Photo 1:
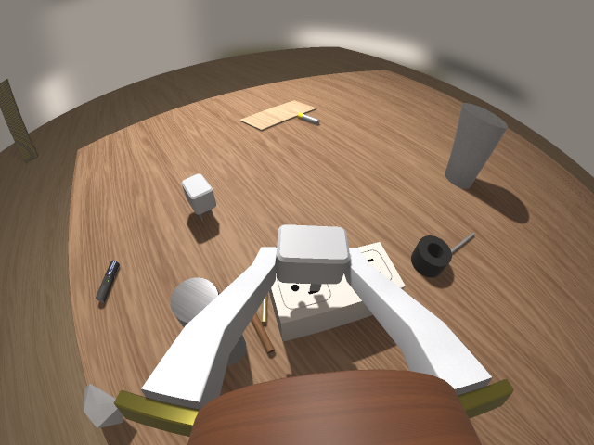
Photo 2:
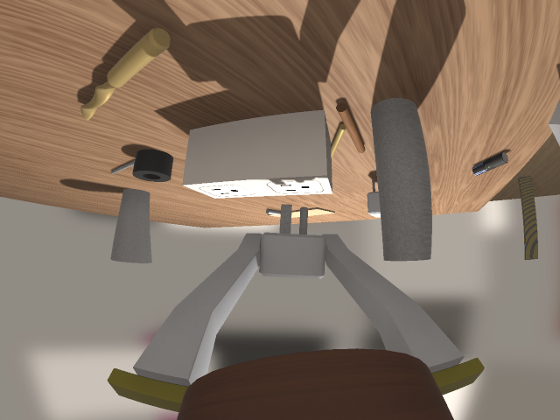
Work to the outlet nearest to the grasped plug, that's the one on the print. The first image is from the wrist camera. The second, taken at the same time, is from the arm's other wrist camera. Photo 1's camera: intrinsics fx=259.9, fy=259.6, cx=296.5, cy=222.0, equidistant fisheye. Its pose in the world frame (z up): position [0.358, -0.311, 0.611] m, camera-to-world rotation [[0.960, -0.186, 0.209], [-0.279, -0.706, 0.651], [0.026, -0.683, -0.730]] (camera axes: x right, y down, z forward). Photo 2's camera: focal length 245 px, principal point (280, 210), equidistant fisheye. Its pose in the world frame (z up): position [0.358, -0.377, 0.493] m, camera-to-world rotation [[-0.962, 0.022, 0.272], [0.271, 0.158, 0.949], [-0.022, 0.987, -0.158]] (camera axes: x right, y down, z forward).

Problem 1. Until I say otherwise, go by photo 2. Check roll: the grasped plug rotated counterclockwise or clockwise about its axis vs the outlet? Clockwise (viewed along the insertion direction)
clockwise
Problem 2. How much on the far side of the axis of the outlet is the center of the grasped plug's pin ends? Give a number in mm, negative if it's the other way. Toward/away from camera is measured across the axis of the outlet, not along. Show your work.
Photo 2: tip at (294, 207), outlet at (296, 187)
Photo 1: tip at (306, 281), outlet at (303, 285)
Let g be the gap along the axis, d the offset away from photo 2's camera, and s the offset to the right in photo 2
s ≈ -0.8 mm
In photo 2 it looks 11.8 mm out along the axis: 0.97 g + 0.25 d = 11.8
In photo 1 it looks 3.2 mm out along the axis: 0.49 g + 0.86 d - 0.14 s = 3.2
Solving: g = 13.2 mm, d = -3.9 mm
=> -3.9
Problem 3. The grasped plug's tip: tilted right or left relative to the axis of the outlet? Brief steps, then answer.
Tip at (294, 207)
30 mm back along its center line: (292, 256)
If it were straight, that would be at (293, 256)
The difference has a component of 1.8 px left
At about 1.68 px/mm, that's 1.8 / 1.68 = 1.1 mm
Its back end leans asin(1.1 / 30) = 2° that way, so its tip points right
=> right
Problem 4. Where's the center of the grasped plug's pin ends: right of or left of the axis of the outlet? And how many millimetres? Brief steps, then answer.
Tip at (294, 207), outlet at (296, 187)
Gap along the axis ≈ 13.2 mm
Pushed straight in, it lands at (294, 186)
Its miss has a component of 1.3 px left
Scale that way ≈ 1.6 px/mm
Offset = 1.3 / 1.6 = 0.8 mm
=> 0.8 mm left
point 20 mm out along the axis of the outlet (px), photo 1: (305, 270)
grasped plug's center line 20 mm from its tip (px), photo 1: (309, 264)
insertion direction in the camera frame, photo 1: [-0.03, 0.68, 0.73]
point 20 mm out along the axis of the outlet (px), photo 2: (295, 219)
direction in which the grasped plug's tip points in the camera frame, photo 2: [0.06, -0.98, 0.18]
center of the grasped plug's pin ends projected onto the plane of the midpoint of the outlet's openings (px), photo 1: (305, 290)
